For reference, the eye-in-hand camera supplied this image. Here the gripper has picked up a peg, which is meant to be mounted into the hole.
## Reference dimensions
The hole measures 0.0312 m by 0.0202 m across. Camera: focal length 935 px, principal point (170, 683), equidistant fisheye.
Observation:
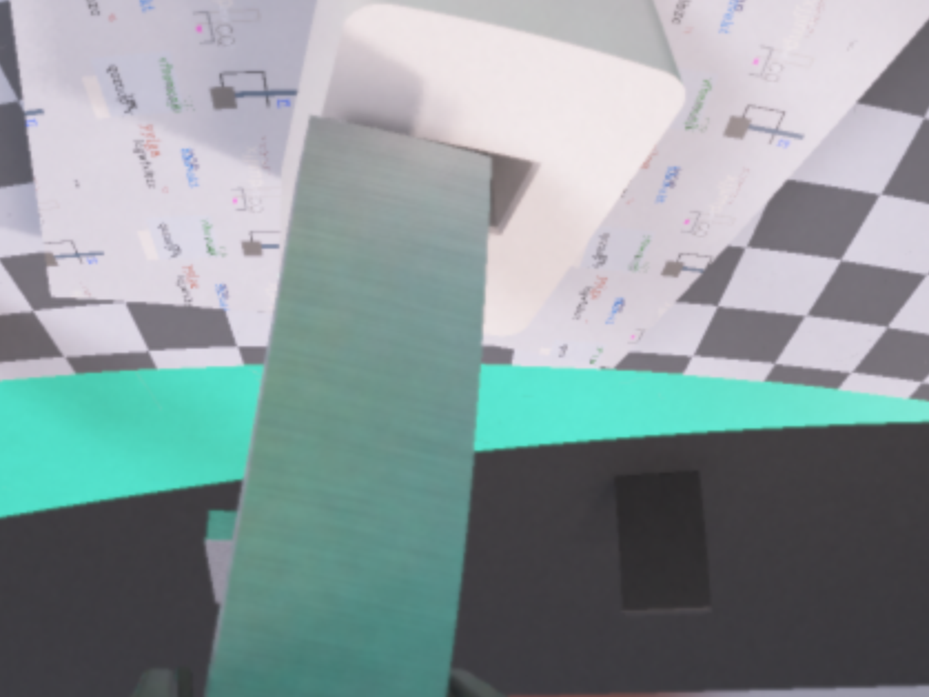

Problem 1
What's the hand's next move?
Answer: Swing the peg's tail end 6.6° right, pivoting on its tip. Move the peg 7.1 mm right and 11.5 mm away from the camera. Then slide it straight in.
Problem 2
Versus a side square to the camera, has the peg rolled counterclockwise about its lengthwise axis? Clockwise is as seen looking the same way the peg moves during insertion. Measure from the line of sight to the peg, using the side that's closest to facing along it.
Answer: No
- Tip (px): (390, 163)
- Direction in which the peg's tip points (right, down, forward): [0.19, -0.97, 0.14]
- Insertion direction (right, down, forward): [0.08, -0.98, 0.18]
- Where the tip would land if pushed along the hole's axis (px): (388, 141)
